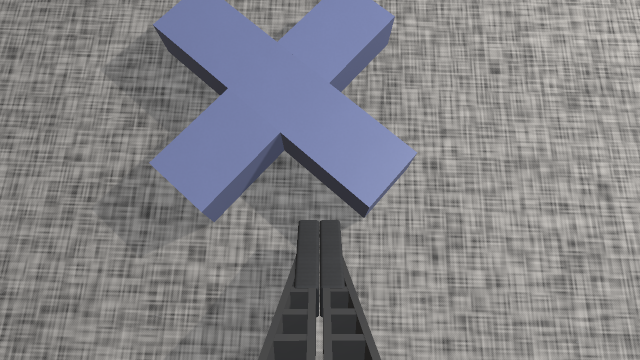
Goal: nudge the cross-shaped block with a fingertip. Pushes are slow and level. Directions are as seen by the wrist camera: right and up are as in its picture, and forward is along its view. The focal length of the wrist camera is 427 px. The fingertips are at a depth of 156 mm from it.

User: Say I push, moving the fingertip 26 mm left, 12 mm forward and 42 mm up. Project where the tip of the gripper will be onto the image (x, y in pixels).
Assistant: (254, 123)

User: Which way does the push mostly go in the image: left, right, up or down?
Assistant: up

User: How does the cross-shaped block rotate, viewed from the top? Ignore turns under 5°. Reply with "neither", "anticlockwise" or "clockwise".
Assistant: clockwise

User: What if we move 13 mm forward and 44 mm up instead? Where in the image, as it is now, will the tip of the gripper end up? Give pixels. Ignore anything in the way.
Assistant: (319, 118)
